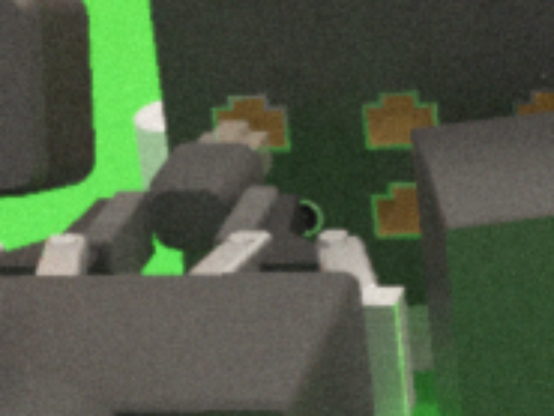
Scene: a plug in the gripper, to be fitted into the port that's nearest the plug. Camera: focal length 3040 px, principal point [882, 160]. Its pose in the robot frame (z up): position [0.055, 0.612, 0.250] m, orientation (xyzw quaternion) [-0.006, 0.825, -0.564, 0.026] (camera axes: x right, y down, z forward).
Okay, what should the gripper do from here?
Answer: It's lined up and straight, so push it straight in.
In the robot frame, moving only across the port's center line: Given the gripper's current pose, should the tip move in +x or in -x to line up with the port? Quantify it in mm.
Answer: 0 mm
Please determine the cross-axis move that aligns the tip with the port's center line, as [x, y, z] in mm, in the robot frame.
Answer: [0.1, 0.0, 0.0]
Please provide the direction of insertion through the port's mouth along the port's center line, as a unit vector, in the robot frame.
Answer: [0.00, -1.00, 0.00]
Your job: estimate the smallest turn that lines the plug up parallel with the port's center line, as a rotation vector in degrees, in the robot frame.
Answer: [0, 0, 0]
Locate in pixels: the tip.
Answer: [238, 148]
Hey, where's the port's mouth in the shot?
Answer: [251, 128]
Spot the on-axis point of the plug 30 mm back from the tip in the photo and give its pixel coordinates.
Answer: [196, 210]
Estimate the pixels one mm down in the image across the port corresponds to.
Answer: 5.1
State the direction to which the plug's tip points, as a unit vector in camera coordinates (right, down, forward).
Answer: [0.05, -0.36, 0.93]
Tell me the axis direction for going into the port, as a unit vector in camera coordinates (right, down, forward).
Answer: [0.04, -0.36, 0.93]
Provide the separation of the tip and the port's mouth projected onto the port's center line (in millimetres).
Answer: 10 mm
